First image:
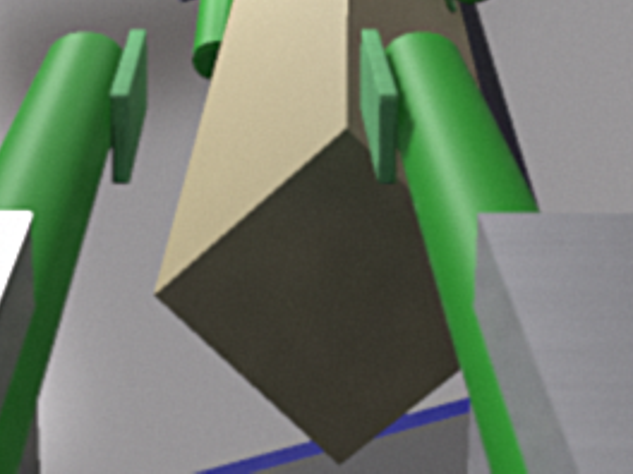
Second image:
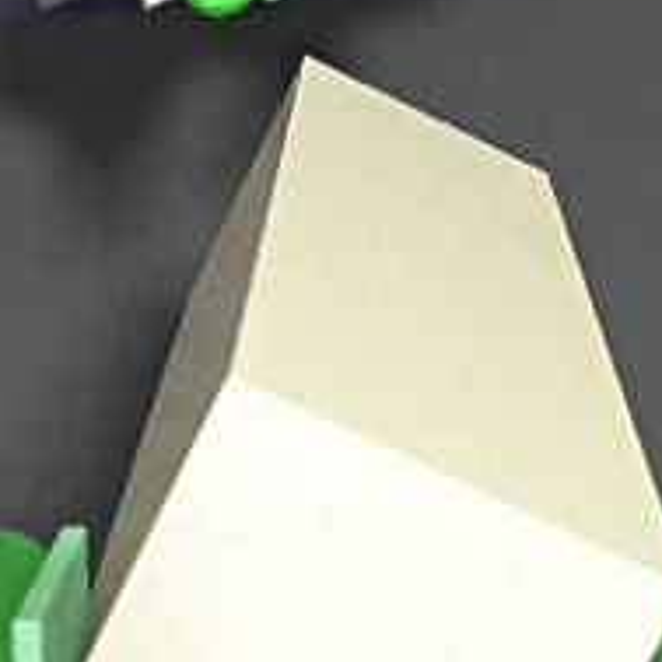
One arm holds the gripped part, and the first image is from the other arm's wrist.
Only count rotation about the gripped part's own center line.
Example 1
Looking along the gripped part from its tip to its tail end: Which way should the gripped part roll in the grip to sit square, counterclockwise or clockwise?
Clockwise
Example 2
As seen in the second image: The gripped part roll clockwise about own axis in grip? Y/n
Yes
